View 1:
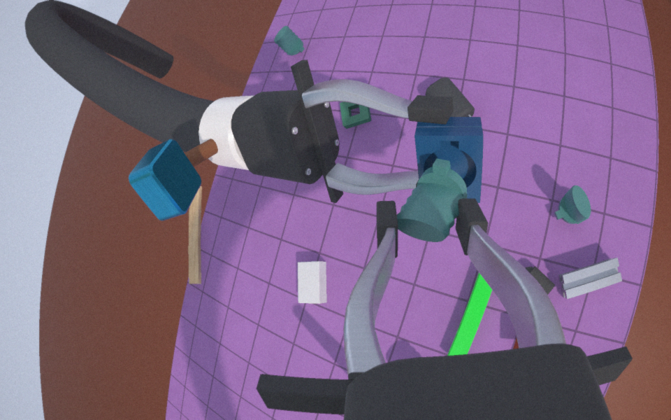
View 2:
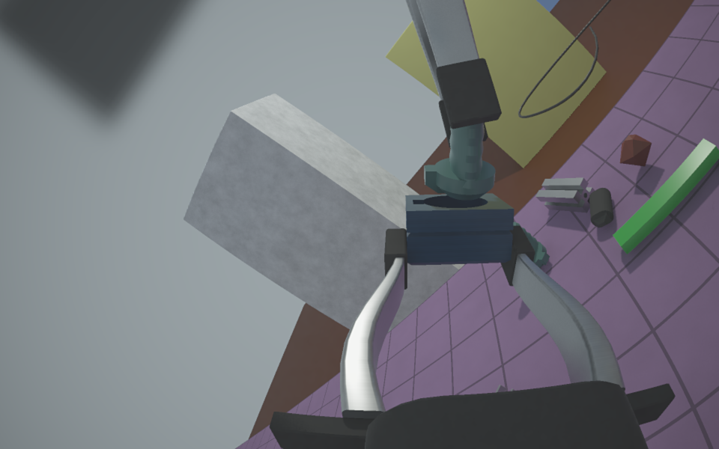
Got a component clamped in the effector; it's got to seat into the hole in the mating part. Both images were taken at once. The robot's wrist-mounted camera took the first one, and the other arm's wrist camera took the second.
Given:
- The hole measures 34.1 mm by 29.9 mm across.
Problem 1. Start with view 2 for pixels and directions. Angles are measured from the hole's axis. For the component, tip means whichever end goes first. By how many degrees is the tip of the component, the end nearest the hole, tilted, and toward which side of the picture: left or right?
3° to the left
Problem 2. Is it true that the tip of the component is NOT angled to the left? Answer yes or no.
no
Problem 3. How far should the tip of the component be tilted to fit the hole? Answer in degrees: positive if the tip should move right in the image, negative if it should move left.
+3°
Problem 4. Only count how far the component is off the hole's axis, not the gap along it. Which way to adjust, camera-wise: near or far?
Far.
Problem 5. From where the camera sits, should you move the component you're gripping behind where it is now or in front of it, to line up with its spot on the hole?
Behind
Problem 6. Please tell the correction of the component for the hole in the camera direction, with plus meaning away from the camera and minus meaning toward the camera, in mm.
+1.2 mm
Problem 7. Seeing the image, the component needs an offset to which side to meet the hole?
The left
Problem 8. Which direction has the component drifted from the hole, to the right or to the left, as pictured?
It has drifted to the right.
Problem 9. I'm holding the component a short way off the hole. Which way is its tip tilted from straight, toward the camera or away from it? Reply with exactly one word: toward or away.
away
